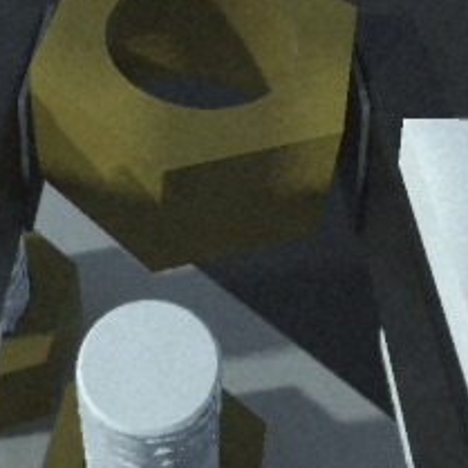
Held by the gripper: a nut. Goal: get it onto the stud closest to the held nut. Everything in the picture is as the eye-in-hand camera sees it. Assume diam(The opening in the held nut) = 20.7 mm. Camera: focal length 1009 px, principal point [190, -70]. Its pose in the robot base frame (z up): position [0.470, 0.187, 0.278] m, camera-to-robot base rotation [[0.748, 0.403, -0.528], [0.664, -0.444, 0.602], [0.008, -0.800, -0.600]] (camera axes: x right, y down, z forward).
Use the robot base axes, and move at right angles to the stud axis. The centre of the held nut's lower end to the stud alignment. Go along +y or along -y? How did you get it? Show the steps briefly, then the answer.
Move right ≈ -5.2 mm, along [0.73, 0.68, 0.00]
Move to the far side ≈ -7.0 mm, along [-0.68, 0.73, 0.00]
y: -5.2 × 0.68 + -7.0 × 0.73 = -8.6 mm
Answer: -y

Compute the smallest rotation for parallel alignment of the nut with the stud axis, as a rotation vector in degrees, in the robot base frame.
[1, -4, 0]

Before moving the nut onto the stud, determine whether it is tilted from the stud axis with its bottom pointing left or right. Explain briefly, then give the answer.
Bottom at [189, 139]
10 mm back along its center line: [196, 80]
If it were straight, that would be at [189, 78]
The difference has a component of 6.3 px right
At about 8.97 px/mm, that's 6.3 / 8.97 = 0.7 mm
Its rear end leans asin(0.7 / 10) = 4° that way, so its bottom points left
Answer: Left

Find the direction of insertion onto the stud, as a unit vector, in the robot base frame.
[0.00, 0.00, -1.00]

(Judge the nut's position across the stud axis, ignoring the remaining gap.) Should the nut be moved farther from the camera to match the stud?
No

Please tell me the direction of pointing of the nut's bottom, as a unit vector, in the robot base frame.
[-0.07, -0.02, -1.00]
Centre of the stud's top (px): [149, 361]
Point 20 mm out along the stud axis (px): [146, 272]
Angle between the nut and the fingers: 73°
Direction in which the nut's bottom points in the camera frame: [-0.08, 0.78, 0.62]
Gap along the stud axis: 35.9 mm
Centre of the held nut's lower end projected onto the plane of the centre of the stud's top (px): [187, 313]
